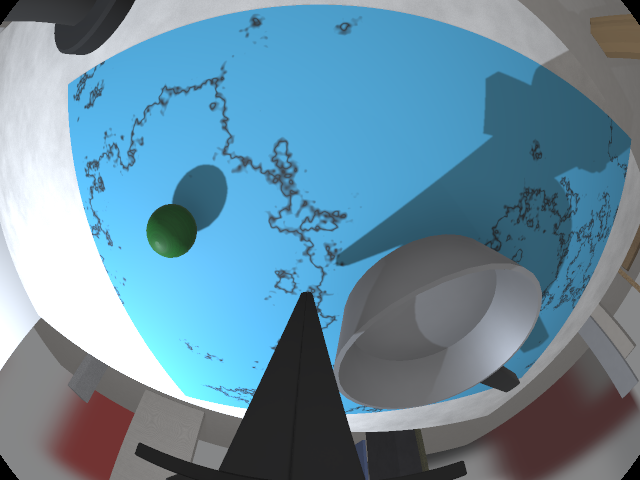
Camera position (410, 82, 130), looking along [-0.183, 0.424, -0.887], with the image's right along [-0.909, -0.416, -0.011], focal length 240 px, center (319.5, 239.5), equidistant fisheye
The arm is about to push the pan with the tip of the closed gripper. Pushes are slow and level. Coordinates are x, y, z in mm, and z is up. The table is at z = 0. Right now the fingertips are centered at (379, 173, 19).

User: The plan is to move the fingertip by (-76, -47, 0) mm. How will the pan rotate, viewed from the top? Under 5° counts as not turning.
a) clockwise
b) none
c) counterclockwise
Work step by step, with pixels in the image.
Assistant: The push goes from (307, 295) to (446, 278).
In the image, it goes mostly right.
The center of mass is at (438, 329).
The push's line passes above the center of mass.
Pushing right, above the center of mass, turns it clockwise.
Answer: a
